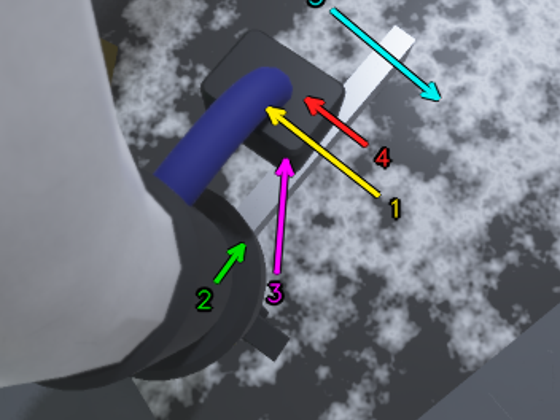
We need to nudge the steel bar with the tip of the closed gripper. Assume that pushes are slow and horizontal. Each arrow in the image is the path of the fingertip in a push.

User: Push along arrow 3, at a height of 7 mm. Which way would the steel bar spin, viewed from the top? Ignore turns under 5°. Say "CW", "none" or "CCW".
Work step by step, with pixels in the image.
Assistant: The push goes from (276, 271) to (285, 161).
In the image, it goes mostly up.
The center of mass is at (319, 138). Projected to the push's height, it's at (318, 142).
The push's line passes left of the center of mass.
Pushing up, left of the center of mass, turns it clockwise.
Answer: CW
